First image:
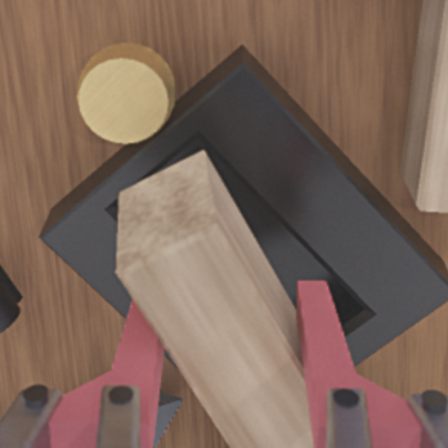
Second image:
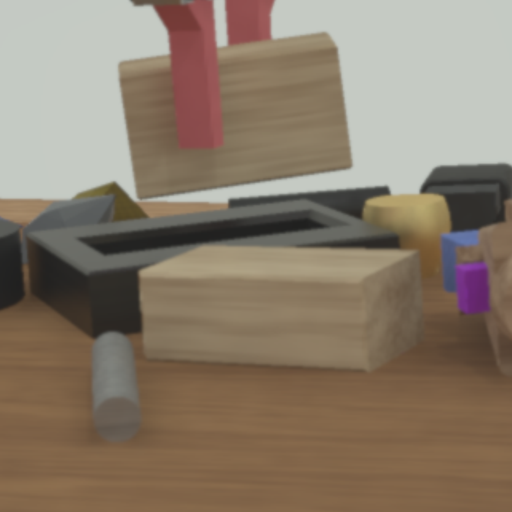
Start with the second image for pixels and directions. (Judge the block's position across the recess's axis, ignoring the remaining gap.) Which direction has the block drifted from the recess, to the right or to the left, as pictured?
It has drifted to the right.
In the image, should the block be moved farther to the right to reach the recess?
No
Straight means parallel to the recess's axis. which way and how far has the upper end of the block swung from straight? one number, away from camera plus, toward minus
-5°
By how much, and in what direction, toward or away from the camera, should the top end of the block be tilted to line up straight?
5° away from the camera
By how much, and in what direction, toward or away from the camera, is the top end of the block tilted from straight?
5° toward the camera
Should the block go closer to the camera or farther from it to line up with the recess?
Closer
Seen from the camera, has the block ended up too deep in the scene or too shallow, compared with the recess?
Too deep
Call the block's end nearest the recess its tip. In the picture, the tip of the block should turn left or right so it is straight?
left
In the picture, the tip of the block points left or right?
right
